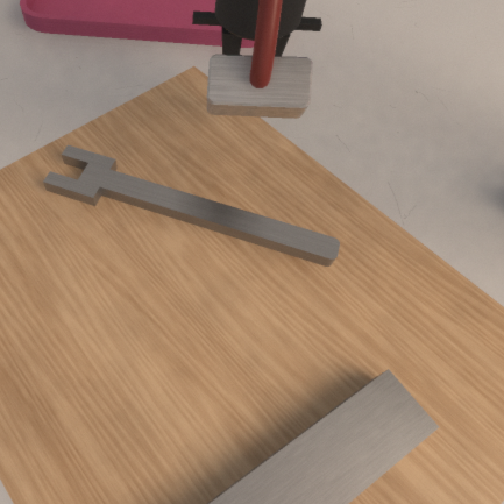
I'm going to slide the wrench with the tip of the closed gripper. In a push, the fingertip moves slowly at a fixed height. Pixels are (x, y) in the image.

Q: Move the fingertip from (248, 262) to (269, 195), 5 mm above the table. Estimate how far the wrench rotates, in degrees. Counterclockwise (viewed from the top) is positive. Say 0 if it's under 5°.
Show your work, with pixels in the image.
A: In the image, it goes mostly up.
The center of mass is at (175, 204).
The push's line passes right of the center of mass.
Pushing up, right of the center of mass, turns it counterclockwise.
Answer: 24
